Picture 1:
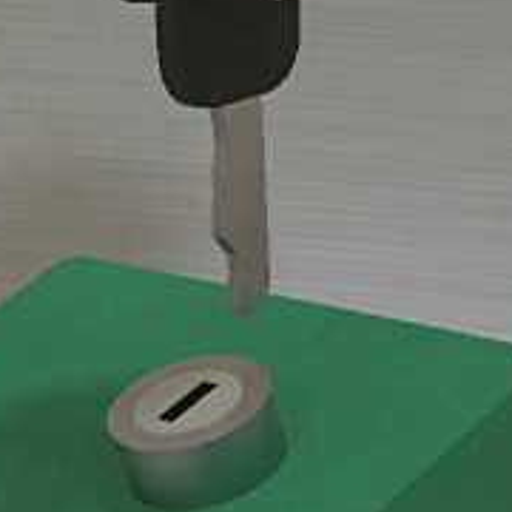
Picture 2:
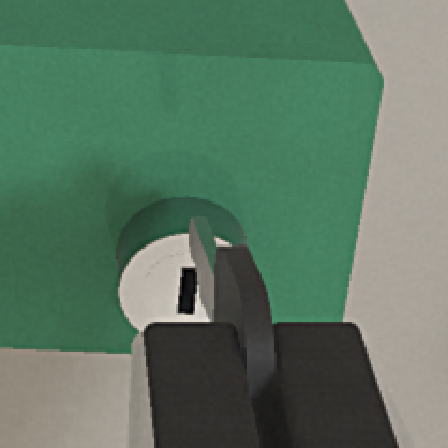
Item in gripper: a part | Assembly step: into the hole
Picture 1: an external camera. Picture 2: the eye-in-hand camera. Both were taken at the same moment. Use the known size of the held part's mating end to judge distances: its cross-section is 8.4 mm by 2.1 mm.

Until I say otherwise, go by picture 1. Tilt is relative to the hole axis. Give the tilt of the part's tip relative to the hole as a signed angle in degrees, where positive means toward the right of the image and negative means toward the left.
-12.9°
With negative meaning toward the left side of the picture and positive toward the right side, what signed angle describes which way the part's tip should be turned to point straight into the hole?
+12.9°
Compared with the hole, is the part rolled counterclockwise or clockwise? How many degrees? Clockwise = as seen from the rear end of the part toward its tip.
3.3 degrees counterclockwise
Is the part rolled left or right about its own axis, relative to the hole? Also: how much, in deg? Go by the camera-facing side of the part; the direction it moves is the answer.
3.3 degrees right
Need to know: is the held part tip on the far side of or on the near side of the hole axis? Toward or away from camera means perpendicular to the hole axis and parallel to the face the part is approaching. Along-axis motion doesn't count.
Far side
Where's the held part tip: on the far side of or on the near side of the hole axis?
Far side
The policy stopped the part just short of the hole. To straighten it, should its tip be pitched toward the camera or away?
Its tip should be pitched away from the camera.
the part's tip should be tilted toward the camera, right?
no
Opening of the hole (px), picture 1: (187, 401)
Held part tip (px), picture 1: (244, 314)
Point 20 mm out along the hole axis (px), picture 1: (145, 269)
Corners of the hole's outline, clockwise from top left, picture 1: (156, 418), (203, 380), (219, 385), (171, 423)
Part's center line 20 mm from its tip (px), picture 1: (236, 163)
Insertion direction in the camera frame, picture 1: [0.33, 0.81, 0.48]
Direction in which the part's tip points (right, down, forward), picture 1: [0.11, 0.93, 0.34]
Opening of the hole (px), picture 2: (187, 290)
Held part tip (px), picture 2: (196, 237)
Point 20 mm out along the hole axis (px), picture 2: (202, 385)
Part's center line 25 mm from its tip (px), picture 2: (222, 308)
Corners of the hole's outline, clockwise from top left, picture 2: (181, 266), (199, 267), (194, 314), (176, 313)
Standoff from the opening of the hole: 4.9 mm
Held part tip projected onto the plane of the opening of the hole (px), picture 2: (192, 217)
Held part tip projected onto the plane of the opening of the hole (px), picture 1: (253, 345)
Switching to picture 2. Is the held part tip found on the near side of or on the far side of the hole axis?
Near side
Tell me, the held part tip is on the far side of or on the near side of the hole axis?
Near side
